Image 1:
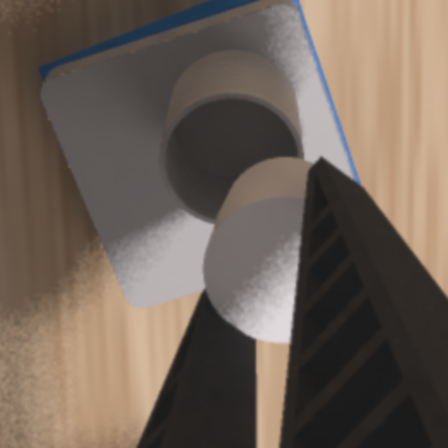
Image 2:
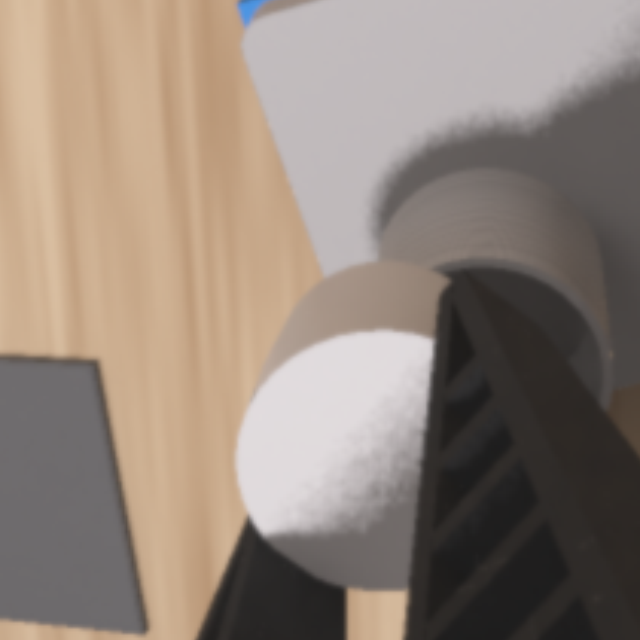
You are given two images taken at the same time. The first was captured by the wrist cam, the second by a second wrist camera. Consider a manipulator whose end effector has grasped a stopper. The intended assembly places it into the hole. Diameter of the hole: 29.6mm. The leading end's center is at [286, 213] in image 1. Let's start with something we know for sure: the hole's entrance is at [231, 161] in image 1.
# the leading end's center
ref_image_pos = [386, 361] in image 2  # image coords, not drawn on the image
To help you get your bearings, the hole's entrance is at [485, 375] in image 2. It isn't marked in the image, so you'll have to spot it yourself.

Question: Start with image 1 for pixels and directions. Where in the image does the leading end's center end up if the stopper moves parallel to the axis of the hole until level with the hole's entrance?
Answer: [284, 190]

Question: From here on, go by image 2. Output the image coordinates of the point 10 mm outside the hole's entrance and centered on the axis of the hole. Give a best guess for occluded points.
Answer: [483, 415]

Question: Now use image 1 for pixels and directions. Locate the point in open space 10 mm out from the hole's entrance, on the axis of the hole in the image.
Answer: [231, 181]

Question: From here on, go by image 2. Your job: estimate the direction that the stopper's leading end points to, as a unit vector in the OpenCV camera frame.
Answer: [0.02, -0.26, 0.97]

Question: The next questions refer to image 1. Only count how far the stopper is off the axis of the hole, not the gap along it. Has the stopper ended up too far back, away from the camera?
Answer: Yes

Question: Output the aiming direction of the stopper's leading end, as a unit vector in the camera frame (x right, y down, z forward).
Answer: [0.02, -0.26, 0.97]

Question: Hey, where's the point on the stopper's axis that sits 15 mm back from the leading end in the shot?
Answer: [285, 250]

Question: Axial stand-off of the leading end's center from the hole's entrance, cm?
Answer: 1.09 cm

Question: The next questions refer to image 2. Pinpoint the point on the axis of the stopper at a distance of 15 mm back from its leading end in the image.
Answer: [384, 426]

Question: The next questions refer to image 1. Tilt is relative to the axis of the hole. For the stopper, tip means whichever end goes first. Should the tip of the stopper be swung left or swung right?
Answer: It should be swung left.

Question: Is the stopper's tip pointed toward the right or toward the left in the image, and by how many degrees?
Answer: Toward the right, 3°

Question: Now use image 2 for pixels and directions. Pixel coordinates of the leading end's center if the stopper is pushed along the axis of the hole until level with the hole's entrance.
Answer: [393, 319]

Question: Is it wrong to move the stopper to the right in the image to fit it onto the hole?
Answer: No
